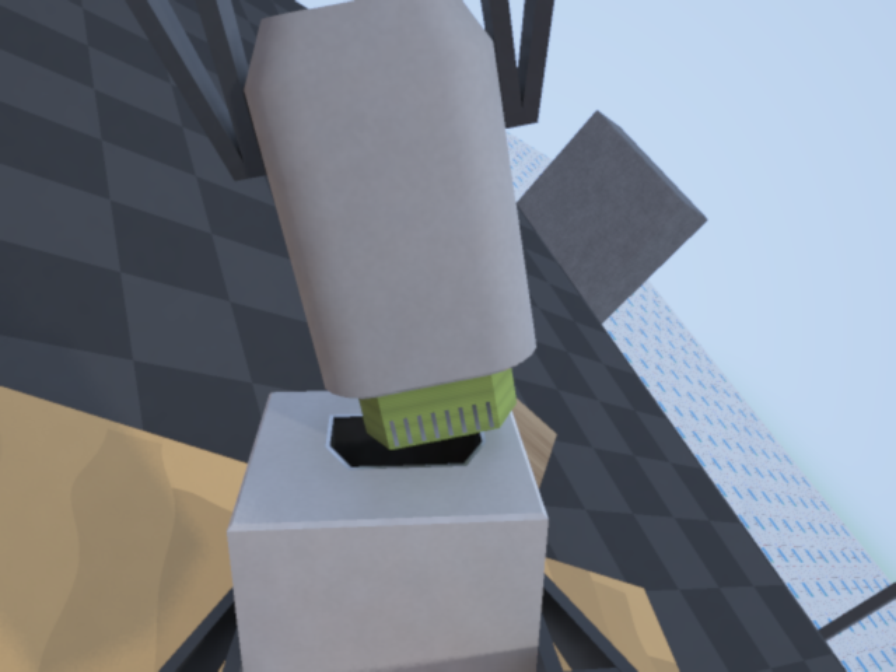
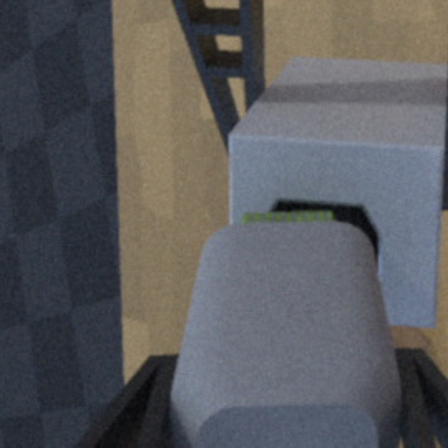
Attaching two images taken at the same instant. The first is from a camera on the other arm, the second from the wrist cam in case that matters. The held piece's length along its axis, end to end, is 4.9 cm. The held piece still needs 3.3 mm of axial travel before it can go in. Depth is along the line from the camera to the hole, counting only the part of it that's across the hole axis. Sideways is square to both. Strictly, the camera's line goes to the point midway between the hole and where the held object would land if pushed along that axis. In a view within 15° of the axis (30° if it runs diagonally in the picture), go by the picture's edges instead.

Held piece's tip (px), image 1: (441, 414)
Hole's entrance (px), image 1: (406, 439)
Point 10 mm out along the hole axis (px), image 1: (406, 368)
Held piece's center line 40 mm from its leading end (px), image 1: (374, 91)
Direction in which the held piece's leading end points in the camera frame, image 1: [0.17, 0.91, 0.39]
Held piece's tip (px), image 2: (288, 247)
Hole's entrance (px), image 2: (319, 239)
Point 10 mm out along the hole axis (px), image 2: (309, 268)
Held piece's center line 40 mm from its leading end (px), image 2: (287, 405)
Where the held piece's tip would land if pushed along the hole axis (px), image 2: (292, 238)
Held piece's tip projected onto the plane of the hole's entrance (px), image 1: (441, 437)

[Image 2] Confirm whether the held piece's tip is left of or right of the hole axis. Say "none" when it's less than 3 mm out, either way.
Left

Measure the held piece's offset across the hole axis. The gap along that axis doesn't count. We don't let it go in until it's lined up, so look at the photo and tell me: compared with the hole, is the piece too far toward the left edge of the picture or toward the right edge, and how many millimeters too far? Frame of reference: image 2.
Toward the left edge, 4.2 mm

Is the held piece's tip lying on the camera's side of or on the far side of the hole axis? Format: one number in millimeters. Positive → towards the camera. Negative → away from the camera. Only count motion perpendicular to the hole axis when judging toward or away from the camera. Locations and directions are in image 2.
-1.6

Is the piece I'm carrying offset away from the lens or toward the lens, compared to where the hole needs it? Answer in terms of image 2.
It's offset away from the lens.

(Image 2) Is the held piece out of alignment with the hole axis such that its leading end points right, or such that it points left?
Left

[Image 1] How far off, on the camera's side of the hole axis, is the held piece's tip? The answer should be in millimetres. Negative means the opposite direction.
-0.4
